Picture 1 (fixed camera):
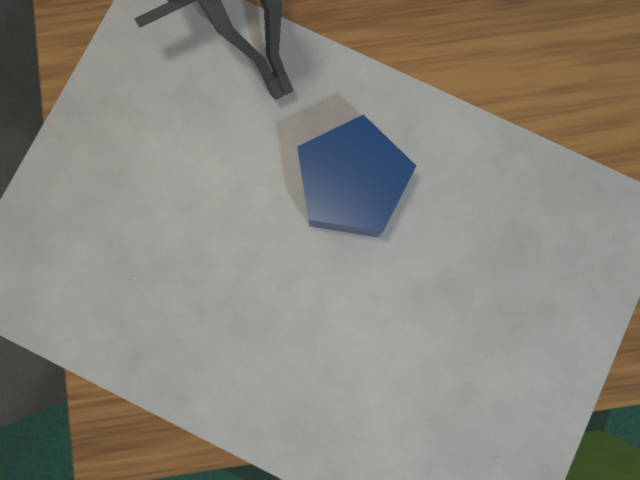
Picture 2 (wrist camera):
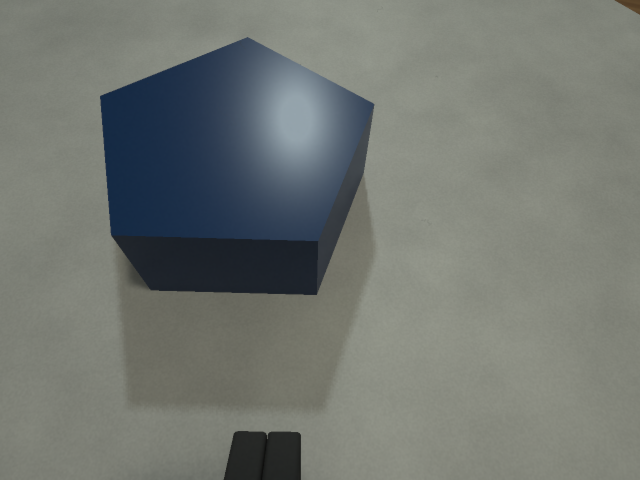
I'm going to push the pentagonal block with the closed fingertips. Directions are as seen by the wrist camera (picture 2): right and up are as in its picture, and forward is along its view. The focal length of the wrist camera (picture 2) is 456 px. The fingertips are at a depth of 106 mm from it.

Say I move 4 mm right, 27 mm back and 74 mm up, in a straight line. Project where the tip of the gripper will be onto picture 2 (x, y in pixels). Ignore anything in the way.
(273, 109)

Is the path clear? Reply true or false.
true
